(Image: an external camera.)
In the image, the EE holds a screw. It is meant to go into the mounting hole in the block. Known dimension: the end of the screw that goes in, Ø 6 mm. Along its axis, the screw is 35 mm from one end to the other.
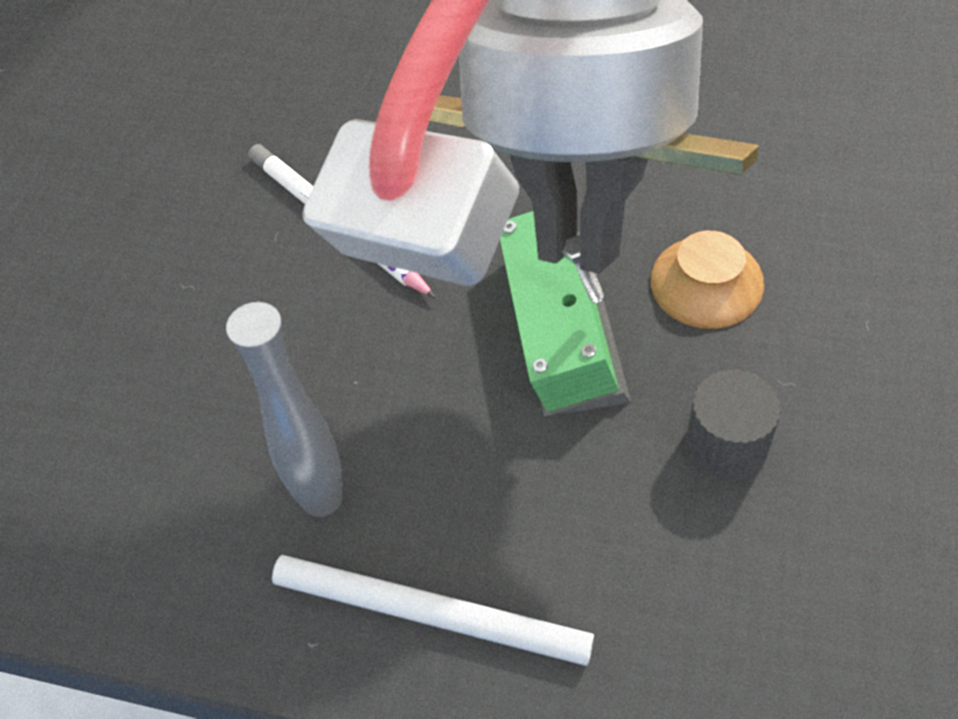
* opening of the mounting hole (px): (569, 300)
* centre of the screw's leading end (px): (596, 296)
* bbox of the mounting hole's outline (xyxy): [561, 293, 576, 307]
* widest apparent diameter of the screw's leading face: 14 px
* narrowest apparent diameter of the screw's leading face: 12 px
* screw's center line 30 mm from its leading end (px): (578, 253)
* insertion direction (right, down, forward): [0.31, 0.50, 0.81]
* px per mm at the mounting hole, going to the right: 2.4
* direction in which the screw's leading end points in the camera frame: [0.31, 0.50, 0.81]
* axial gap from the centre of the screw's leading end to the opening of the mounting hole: 10 mm
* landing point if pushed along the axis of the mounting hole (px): (602, 310)
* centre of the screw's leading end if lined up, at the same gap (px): (563, 287)
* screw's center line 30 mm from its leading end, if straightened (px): (578, 253)
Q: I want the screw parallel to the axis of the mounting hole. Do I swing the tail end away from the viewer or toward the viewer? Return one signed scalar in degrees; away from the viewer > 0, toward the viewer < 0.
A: 0
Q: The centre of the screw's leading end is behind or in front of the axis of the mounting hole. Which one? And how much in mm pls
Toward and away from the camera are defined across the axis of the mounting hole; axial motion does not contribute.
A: in front, 11 mm
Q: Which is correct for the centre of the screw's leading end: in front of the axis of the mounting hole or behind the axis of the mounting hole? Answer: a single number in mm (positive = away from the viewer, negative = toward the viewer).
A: -11
